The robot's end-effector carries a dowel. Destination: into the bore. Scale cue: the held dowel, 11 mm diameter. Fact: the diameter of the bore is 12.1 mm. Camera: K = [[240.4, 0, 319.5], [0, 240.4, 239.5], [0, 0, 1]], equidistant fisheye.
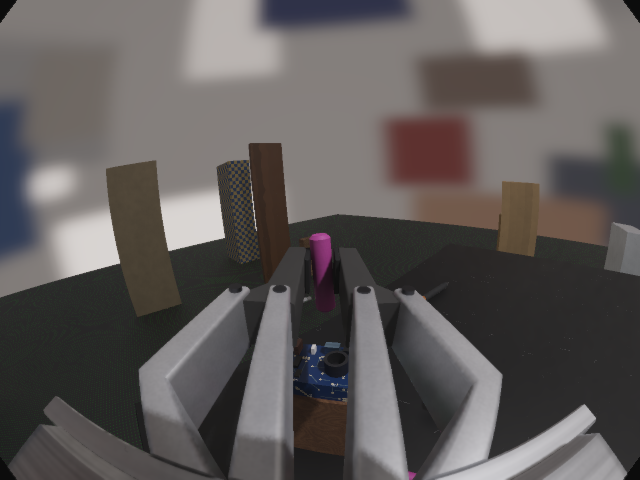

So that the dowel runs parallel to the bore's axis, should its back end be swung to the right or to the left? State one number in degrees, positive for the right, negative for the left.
1
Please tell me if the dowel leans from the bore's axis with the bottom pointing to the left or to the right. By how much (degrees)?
right, 1 degree
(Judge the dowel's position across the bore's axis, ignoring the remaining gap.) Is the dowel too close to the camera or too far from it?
Too close
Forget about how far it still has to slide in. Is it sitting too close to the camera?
Yes
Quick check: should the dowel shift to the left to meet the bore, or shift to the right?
It should shift to the right.
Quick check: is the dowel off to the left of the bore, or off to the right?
It's off to the left.
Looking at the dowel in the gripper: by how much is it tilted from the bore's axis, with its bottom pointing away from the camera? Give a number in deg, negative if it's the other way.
-1
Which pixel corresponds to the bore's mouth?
(336, 358)
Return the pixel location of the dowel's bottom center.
(326, 309)
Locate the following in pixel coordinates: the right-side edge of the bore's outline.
(345, 357)
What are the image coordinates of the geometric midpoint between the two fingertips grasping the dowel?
(322, 263)
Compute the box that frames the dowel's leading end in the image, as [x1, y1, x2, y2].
[319, 306, 332, 312]
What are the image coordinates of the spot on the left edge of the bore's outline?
(327, 359)
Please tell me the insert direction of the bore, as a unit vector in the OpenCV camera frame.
[0.07, 0.97, 0.23]
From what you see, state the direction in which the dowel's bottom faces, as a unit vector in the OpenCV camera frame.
[0.09, 0.97, 0.21]
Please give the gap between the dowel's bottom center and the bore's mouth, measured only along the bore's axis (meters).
0.0403 m
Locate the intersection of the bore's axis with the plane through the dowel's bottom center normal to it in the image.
(333, 306)
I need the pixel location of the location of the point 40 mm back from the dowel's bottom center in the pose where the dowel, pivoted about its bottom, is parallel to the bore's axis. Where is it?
(320, 241)
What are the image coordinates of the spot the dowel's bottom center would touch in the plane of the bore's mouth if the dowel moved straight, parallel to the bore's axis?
(329, 360)
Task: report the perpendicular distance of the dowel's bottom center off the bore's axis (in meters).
0.0046 m
